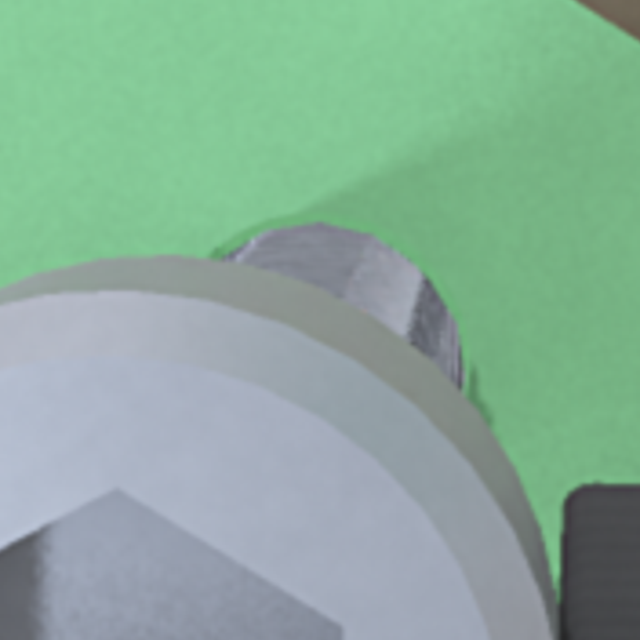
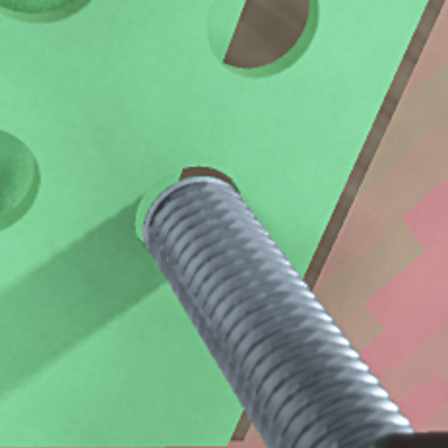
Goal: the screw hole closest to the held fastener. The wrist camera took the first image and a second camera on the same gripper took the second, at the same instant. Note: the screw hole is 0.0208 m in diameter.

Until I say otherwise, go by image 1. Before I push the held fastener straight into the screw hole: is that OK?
Yes. It's lined up and straight, so push it straight in.
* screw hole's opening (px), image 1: (317, 364)
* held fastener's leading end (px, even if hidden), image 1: (317, 367)
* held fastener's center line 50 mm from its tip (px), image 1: (254, 484)
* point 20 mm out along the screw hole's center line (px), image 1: (296, 404)
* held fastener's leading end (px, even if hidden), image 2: (192, 220)
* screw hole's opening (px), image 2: (189, 215)
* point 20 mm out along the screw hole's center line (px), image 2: (229, 275)
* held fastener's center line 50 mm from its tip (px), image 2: (305, 387)
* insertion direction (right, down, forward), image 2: [-0.48, -0.59, 0.65]
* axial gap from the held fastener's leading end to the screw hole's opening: 1.5 mm
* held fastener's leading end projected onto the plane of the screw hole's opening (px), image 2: (190, 216)
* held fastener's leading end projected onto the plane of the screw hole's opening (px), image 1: (319, 364)
